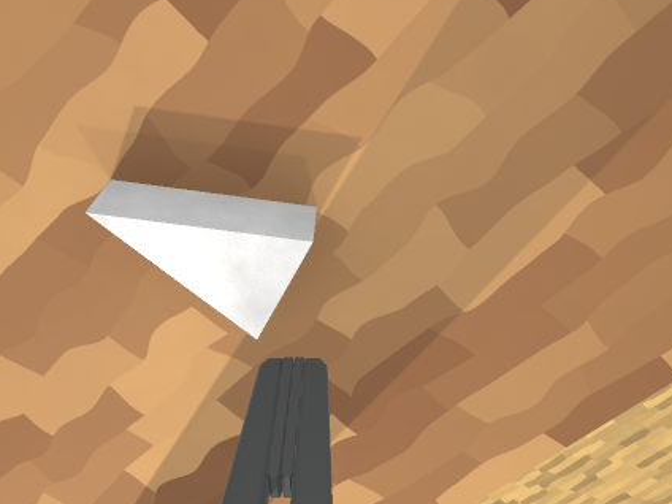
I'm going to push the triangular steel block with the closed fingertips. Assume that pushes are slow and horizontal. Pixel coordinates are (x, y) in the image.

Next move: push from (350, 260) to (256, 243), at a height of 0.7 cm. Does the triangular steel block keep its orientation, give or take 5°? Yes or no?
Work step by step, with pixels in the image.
In the image, it goes mostly left.
The center of mass is at (226, 248). Projected to the push's height, it's at (230, 238).
The push's line passes through the center of mass.
Pushing left, through the center of mass, slides it with almost no turn.
Answer: Yes
